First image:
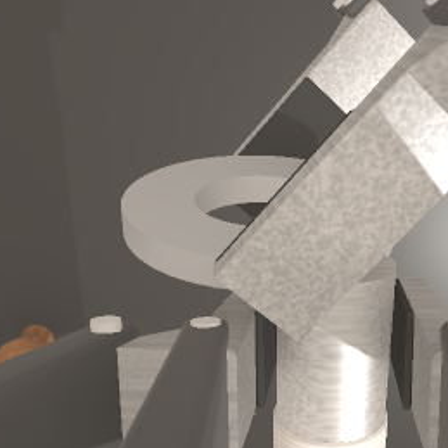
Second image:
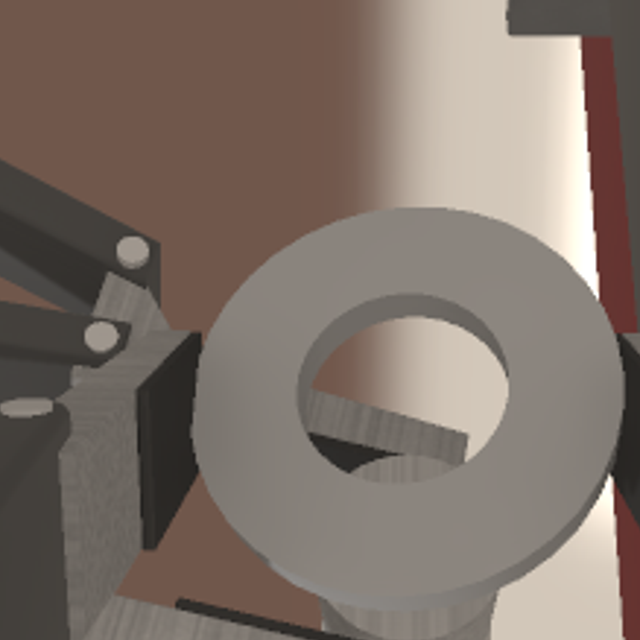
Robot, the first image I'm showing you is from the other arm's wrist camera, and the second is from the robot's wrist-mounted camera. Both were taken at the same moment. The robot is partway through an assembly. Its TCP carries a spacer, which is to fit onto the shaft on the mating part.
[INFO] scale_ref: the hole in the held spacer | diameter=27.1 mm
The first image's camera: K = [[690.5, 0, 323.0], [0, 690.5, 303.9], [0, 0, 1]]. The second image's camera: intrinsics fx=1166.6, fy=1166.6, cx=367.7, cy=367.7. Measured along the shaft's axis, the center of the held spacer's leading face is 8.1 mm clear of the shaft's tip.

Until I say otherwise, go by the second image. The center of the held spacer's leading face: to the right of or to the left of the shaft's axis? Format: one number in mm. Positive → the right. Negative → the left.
-0.4

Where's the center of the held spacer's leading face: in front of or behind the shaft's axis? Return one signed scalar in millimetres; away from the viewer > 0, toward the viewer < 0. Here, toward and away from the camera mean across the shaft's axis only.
16.1

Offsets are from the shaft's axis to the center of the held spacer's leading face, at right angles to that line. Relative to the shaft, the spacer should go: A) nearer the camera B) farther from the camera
A
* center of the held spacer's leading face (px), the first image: [261, 227]
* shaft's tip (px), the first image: [336, 262]
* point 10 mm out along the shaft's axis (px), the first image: [338, 217]
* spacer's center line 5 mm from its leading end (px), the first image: [262, 204]
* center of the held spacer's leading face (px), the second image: [407, 406]
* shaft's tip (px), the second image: [408, 544]
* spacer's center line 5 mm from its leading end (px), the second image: [402, 389]
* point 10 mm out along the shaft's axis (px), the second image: [408, 516]
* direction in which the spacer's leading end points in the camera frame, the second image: [0.15, 0.47, 0.87]
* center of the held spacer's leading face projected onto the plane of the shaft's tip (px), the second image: [407, 432]
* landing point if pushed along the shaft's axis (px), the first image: [261, 264]
